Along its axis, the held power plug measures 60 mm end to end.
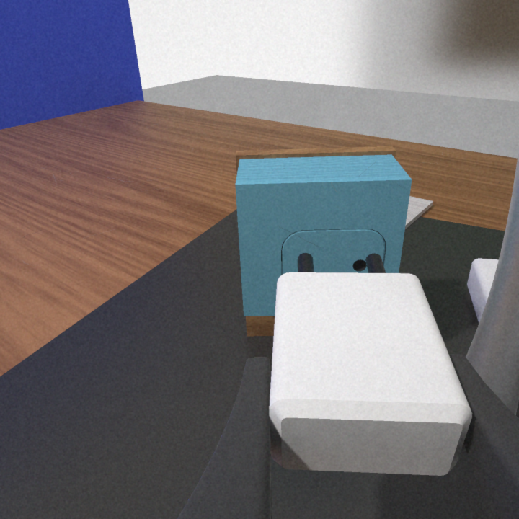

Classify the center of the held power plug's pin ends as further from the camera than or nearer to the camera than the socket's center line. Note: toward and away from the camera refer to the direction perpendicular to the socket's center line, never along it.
nearer
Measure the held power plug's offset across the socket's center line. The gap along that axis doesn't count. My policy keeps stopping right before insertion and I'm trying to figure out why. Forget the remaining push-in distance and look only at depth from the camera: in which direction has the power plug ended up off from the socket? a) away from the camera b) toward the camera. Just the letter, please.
b
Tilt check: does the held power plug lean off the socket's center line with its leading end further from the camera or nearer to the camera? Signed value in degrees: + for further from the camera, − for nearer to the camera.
-2
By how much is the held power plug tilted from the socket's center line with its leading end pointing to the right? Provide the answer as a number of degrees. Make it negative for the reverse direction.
4
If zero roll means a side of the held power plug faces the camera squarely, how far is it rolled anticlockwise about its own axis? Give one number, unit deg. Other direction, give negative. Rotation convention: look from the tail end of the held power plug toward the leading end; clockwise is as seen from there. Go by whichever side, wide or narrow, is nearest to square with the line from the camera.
-10
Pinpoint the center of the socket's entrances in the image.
(332, 266)
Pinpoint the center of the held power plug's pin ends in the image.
(339, 258)
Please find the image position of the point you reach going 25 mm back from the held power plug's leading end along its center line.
(347, 315)
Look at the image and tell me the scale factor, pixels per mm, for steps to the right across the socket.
2.9
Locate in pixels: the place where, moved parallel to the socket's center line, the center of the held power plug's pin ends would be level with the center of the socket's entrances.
(328, 220)
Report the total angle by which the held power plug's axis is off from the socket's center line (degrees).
4
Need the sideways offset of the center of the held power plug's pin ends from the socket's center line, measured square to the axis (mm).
18.0
